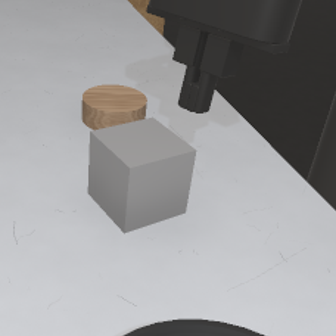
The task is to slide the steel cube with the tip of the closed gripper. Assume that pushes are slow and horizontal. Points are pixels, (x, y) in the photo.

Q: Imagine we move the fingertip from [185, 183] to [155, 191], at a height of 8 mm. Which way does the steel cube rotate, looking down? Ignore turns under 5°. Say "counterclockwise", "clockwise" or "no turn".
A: no turn
